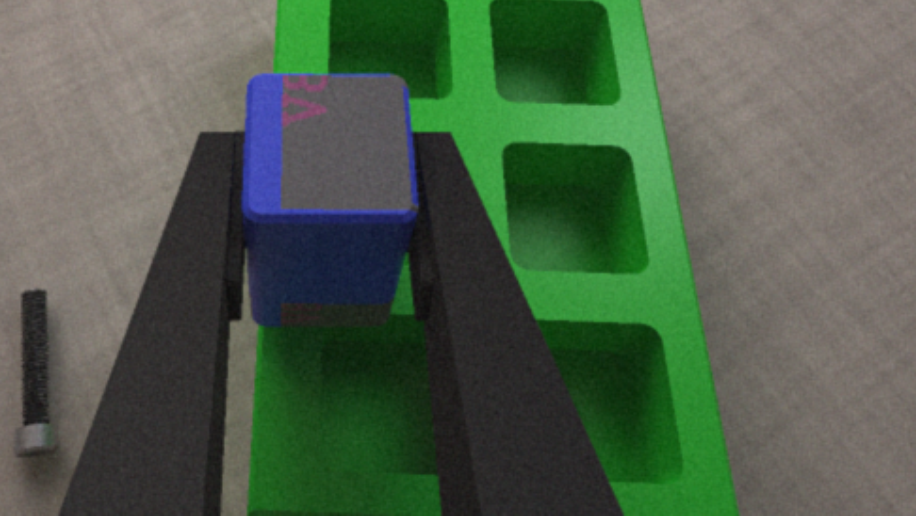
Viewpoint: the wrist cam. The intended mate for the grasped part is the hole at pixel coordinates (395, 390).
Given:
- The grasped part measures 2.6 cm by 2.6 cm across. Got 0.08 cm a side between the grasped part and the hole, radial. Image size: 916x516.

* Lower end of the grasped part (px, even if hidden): x=319, y=261
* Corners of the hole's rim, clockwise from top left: x=322, y=311, x=466, y=316, x=476, y=476, x=319, y=470
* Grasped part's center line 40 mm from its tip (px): x=327, y=162
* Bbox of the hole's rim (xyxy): [319, 311, 476, 476]

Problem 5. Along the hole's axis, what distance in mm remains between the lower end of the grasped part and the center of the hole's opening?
Hard to tell from nearly end-on: probably 0 to 14 mm. A side view would help.
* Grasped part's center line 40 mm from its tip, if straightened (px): x=326, y=182
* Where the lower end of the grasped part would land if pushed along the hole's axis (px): x=318, y=266

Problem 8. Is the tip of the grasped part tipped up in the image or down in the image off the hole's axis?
Down

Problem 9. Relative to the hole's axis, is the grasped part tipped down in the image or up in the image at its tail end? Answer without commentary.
Up

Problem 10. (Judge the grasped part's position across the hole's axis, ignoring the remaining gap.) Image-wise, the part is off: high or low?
High

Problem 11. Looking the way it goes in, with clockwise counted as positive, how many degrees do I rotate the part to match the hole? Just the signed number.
+2

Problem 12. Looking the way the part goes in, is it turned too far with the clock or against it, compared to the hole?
Against it
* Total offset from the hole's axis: 26.8 mm
